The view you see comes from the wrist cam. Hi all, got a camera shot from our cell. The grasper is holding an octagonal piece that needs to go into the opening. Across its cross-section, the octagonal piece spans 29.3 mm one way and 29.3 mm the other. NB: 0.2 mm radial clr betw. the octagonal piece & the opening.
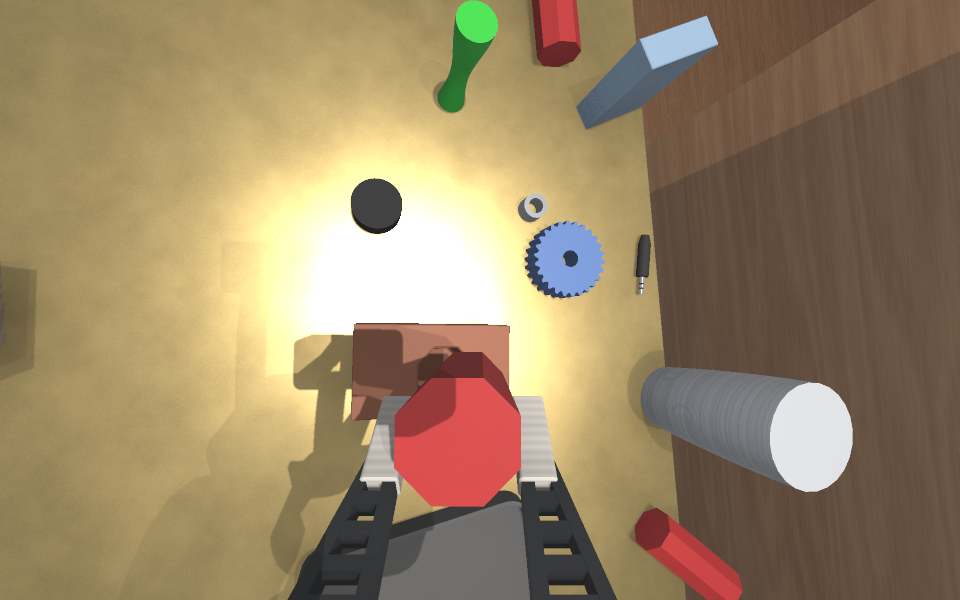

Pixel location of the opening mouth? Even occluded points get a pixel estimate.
(446, 375)

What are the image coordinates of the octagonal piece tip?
(467, 386)

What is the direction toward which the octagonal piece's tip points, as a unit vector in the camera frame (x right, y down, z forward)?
[0.00, 0.05, 1.00]

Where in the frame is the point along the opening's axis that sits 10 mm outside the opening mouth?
(449, 378)

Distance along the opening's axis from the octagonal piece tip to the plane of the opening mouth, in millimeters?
Unclear when looking along the axis: probably 29 to 53 mm. A look from the side would help.

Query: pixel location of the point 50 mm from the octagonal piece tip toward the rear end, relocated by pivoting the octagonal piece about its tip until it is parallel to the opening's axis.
(503, 413)

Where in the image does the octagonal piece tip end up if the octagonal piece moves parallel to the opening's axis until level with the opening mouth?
(448, 372)

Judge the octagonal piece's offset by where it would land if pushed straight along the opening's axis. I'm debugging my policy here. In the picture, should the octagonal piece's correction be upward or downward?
Downward

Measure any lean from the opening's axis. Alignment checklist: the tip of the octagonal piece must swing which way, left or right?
left

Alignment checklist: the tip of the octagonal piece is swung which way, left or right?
right
